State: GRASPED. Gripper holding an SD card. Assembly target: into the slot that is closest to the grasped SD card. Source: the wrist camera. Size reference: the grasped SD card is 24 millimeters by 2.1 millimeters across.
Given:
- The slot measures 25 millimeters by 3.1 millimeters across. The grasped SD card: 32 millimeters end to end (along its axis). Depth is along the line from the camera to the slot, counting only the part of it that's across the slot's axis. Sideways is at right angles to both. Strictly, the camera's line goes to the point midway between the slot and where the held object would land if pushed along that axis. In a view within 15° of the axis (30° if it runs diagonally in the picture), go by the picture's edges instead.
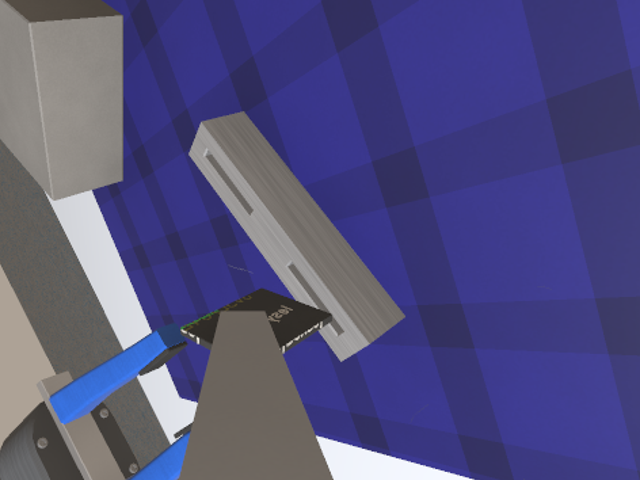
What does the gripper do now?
Swing the SD card's back end 9 degrees farther from the camera, pivoting on its leading end. Turn it 39 degrees clockwise, as seen from its back end. Move the SD card 1 mm down in the image and 3 mm farther from the camera. Then guide it straight in.
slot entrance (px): [313, 298]
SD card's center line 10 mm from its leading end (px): [273, 316]
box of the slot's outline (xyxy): [286, 262, 342, 334]
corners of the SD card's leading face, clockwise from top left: [262, 287], [333, 314], [332, 321], [262, 294]
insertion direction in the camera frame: [0.75, -0.38, 0.54]
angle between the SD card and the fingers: 43 degrees
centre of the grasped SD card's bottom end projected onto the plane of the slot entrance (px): [316, 290]
